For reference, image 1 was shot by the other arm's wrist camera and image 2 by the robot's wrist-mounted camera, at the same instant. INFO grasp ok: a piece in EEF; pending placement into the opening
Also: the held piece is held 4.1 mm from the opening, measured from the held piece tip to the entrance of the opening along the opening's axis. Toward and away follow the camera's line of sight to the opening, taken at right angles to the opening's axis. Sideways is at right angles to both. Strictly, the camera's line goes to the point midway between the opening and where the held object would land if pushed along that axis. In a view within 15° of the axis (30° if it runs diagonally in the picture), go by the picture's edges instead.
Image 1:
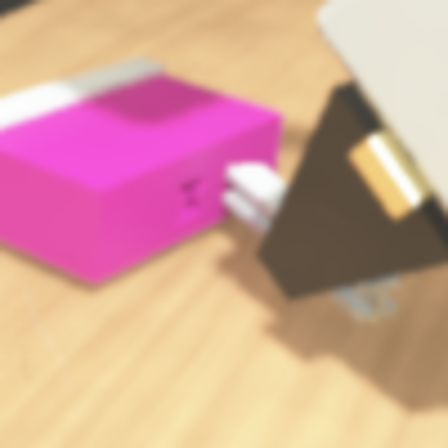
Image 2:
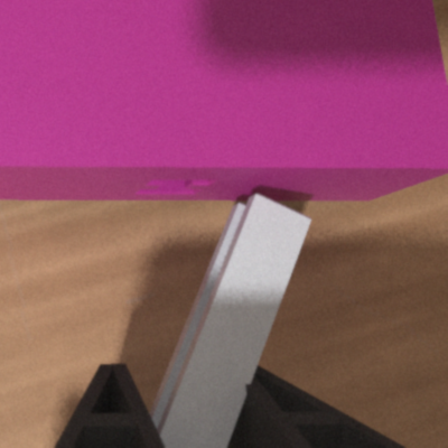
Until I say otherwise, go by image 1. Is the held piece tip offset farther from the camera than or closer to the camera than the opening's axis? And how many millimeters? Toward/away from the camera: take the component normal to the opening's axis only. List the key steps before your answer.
Image 1: tip at [241, 182], opening at [192, 198]
Image 2: tip at [271, 210], opening at [174, 187]
Let g be the gap along the axis, d the offset away from image 1's camera, and s the offset downward in image 1
s ≈ -8.1 mm
In image 1 it looks 10.0 mm out along the axis: 0.86 g + 0.51 d + 0.01 s = 10.0
In image 2 it looks 14.7 mm across the axis (right is positive): 0.68 d - 0.73 s = 14.7
Solving: g = 4.1 mm, d = 12.9 mm
Answer: 12.9 mm farther
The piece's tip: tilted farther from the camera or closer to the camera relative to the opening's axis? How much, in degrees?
24° farther
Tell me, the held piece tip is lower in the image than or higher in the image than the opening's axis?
Higher
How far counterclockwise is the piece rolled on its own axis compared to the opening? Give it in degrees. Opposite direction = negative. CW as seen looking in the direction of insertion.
1
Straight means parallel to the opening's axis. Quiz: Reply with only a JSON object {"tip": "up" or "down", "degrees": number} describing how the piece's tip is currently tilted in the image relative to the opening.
{"tip": "up", "degrees": 12}
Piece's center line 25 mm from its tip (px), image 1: [292, 224]
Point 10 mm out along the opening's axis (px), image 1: [225, 211]
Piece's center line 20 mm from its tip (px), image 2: [227, 323]
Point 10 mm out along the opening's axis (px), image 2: [179, 247]
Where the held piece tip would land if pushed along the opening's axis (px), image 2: [268, 186]
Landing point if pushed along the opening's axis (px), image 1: [228, 177]
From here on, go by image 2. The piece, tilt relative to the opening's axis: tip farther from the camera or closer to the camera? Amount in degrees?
11° farther
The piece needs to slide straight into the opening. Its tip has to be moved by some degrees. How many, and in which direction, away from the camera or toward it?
11 degrees, toward the camera.
